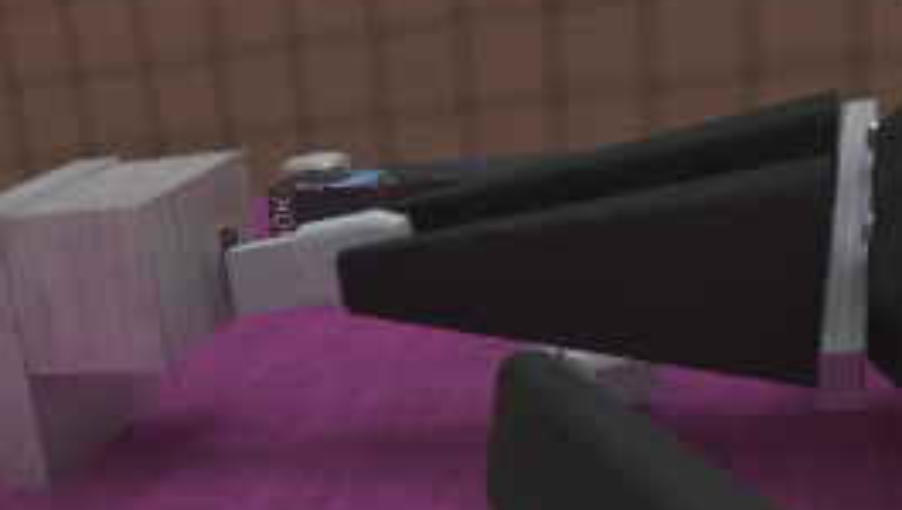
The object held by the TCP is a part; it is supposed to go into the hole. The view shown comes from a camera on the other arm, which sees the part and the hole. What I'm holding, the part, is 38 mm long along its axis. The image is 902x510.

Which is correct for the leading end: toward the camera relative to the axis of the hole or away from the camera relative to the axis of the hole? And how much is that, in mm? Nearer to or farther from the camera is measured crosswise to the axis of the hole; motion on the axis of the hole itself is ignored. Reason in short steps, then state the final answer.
Leading end at [237, 279], hole at [231, 257]
Gap along the axis ≈ 2.0 mm
Pushed straight in, it lands at [229, 280]
Its miss has a component of 3.0 px toward the camera
Scale that way ≈ 1.89 px/mm
Offset = 3.0 / 1.89 = 1.6 mm
=> Toward, 1.6 mm

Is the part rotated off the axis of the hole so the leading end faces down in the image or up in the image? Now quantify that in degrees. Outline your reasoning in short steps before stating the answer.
Leading end at [237, 279]
20 mm back along its center line: [325, 263]
If it were straight, that would be at [326, 275]
The difference has a component of 11.6 px up in the image
At about 4.86 px/mm, that's 11.6 / 4.86 = 2.4 mm
Its rear end leans asin(2.4 / 20) = 7° that way, so its leading end points down in the image
=> Down, 7°

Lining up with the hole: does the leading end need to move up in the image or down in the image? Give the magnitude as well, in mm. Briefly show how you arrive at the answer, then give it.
Leading end at [237, 279], hole at [231, 257]
Gap along the axis ≈ 2.0 mm
Pushed straight in, it lands at [229, 280]
Its miss has a component of 22.5 px down in the image
Scale that way ≈ 4.67 px/mm
Offset = 22.5 / 4.67 = 4.8 mm
=> Up, 4.8 mm

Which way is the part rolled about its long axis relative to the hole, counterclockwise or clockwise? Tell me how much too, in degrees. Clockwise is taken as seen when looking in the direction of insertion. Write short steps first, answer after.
Across its leading end, its midline runs from [230, 248] to [245, 310]
Matched to the hole, that would run from [229, 248] to [245, 310]
So it's rolled about 1° clockwise
=> Clockwise, 1°

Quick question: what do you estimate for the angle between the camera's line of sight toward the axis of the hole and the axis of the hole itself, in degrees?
66°
